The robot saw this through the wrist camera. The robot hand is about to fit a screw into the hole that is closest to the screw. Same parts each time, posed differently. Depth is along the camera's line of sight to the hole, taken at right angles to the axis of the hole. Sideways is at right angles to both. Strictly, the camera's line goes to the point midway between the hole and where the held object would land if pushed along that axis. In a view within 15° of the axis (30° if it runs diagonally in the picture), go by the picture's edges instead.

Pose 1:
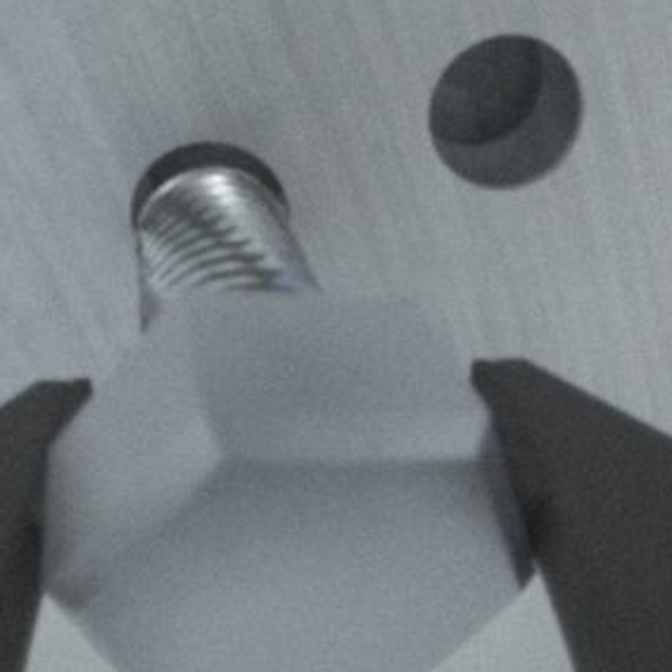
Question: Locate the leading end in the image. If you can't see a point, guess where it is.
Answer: (211, 236)

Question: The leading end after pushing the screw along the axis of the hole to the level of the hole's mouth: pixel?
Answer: (213, 218)

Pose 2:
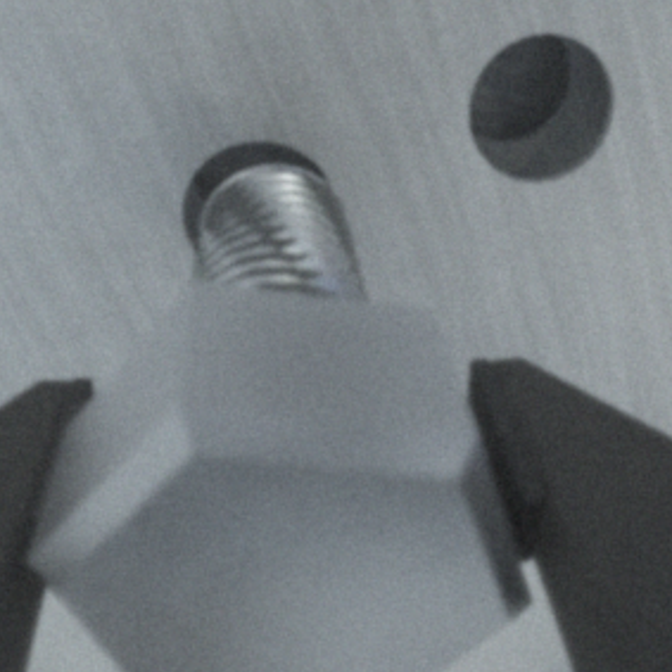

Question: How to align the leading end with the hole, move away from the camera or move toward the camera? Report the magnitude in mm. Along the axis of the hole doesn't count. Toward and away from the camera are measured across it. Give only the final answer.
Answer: away, 1.4 mm

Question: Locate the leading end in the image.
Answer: (274, 233)

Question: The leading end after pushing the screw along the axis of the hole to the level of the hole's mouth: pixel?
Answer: (273, 205)

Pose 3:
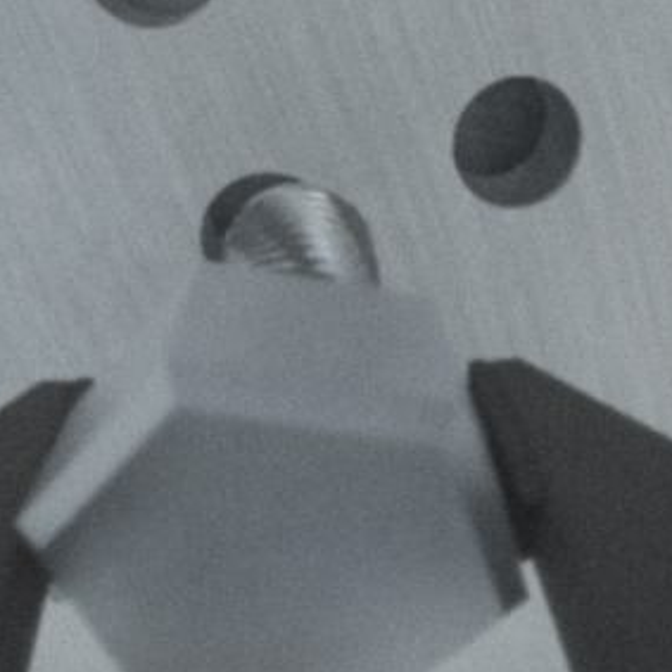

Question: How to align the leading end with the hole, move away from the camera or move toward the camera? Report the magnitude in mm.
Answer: away, 6.0 mm

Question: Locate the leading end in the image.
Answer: (300, 253)

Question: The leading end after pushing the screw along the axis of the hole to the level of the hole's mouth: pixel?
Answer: (294, 200)

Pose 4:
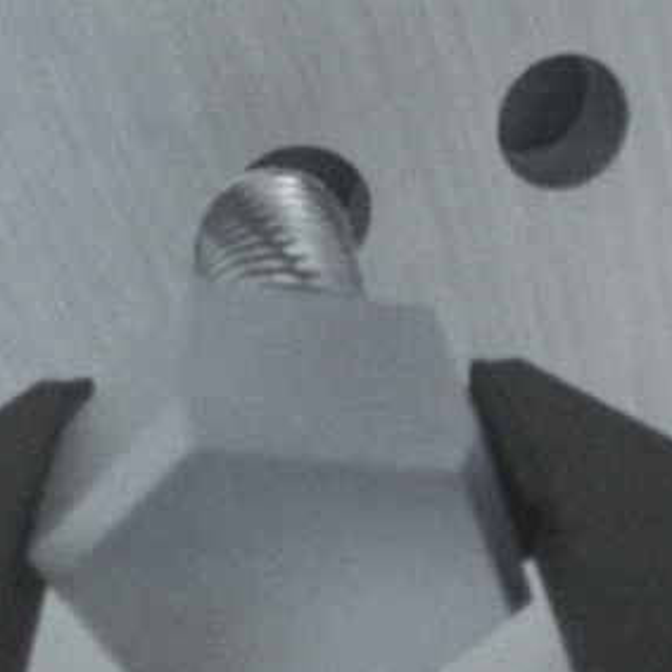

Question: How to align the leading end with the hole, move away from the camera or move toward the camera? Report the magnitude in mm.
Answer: away, 4.3 mm

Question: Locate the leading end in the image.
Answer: (273, 236)

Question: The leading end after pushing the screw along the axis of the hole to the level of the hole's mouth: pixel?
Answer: (271, 189)

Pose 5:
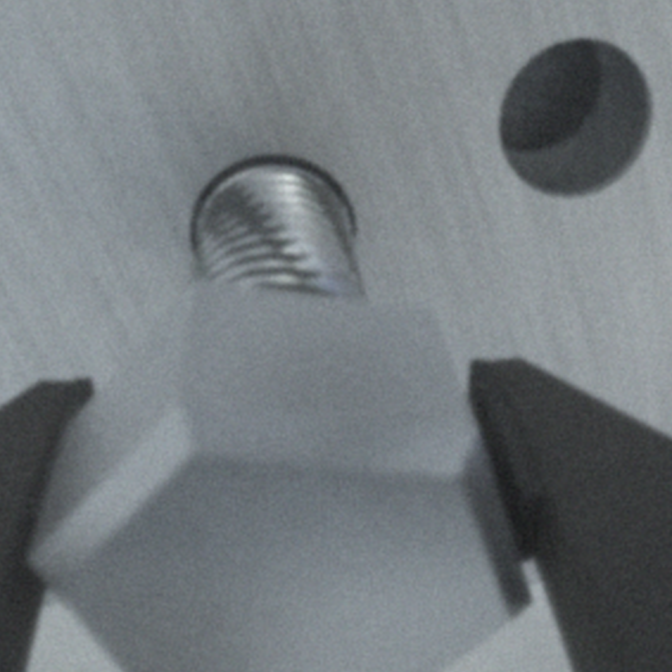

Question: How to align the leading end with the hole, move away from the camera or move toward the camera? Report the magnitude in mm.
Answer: 0.0 mm

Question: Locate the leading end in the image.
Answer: (273, 233)

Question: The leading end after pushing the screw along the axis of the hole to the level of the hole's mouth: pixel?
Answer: (273, 233)

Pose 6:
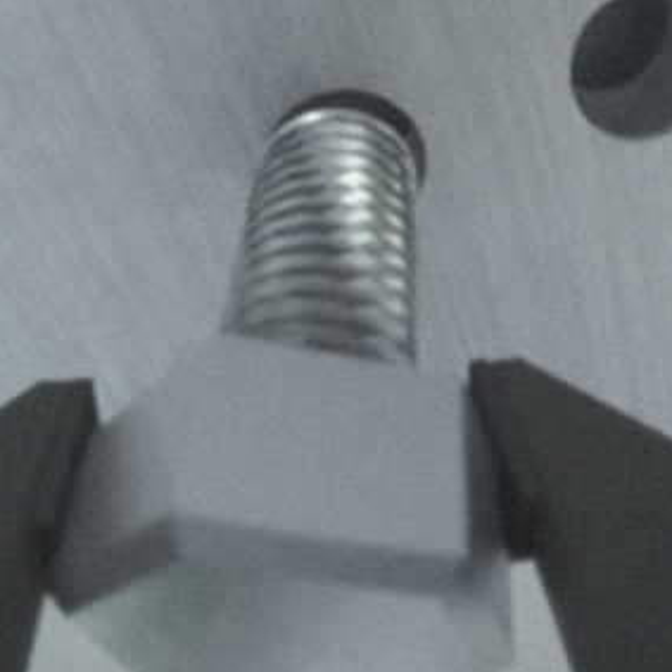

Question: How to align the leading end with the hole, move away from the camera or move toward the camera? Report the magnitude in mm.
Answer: away, 2.2 mm

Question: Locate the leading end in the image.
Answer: (337, 174)

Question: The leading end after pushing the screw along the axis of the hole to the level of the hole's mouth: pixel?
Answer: (336, 151)

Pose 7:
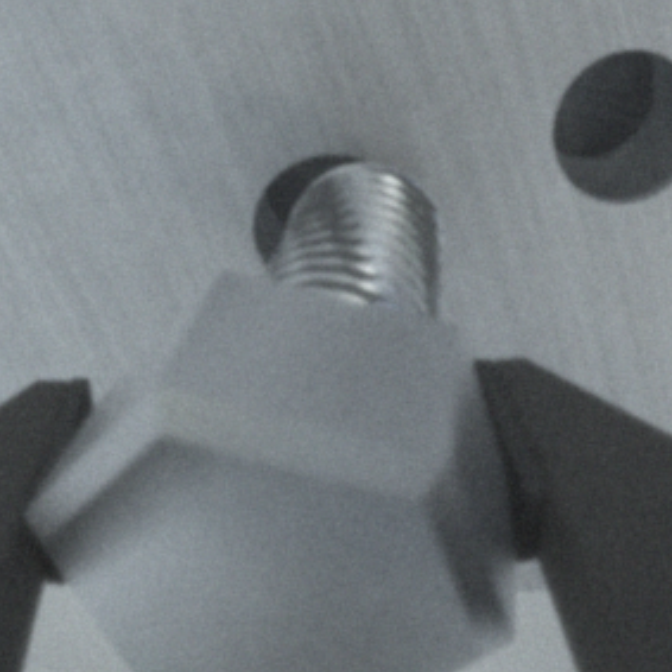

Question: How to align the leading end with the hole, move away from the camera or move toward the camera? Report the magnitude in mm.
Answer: away, 1.6 mm

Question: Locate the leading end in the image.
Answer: (368, 231)

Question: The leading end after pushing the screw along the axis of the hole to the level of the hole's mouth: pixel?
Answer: (366, 217)

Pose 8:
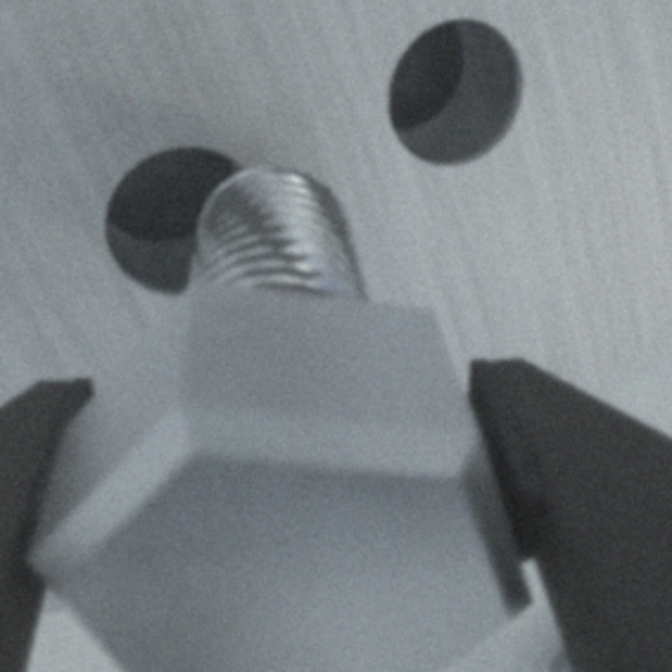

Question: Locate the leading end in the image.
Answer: (273, 233)

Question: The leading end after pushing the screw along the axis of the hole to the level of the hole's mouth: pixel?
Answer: (259, 214)
